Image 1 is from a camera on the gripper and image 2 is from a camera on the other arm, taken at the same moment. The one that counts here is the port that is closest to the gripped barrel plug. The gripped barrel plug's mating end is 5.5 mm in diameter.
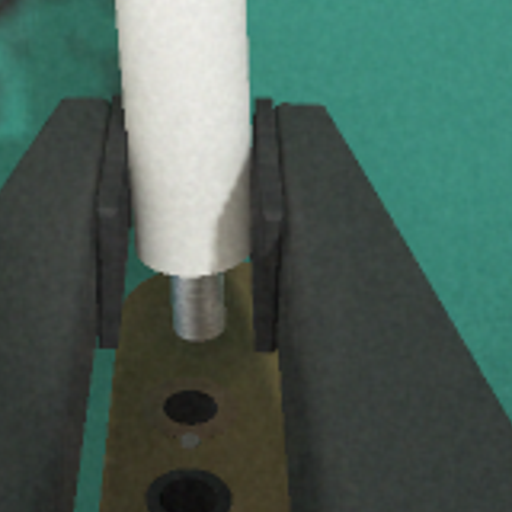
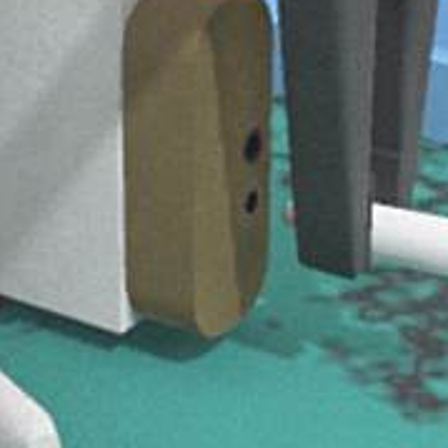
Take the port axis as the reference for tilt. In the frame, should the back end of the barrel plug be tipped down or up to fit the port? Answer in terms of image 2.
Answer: down

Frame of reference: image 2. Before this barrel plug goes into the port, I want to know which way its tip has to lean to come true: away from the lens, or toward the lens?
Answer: Away from the lens
